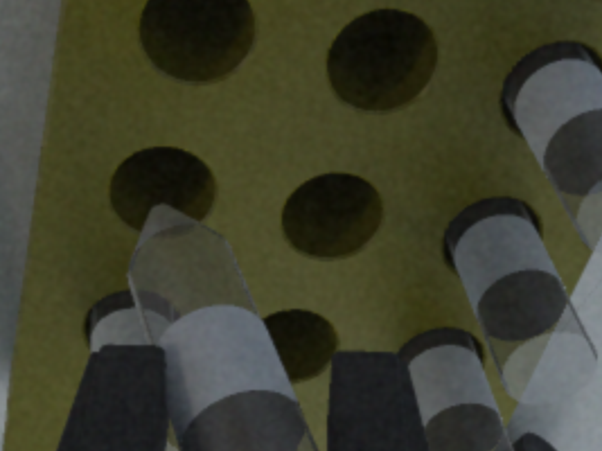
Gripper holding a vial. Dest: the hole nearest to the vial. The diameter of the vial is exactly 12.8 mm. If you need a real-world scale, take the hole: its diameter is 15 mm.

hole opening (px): (162, 193)
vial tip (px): (161, 214)
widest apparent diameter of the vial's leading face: 25 px
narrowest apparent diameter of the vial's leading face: 20 px
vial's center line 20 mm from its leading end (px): (197, 313)
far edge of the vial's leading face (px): (161, 225)
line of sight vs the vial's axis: 36 deg
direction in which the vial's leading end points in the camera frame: [-0.27, -0.61, 0.74]
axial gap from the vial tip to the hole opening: 17 mm
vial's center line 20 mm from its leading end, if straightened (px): (167, 314)
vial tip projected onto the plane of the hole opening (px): (156, 145)

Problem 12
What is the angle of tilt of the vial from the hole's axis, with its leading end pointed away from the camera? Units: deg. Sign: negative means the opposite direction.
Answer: -1

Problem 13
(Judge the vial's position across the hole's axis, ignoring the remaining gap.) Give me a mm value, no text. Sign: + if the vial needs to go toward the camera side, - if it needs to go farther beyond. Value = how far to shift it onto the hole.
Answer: -8

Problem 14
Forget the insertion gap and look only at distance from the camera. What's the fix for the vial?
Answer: Move it away from the camera.
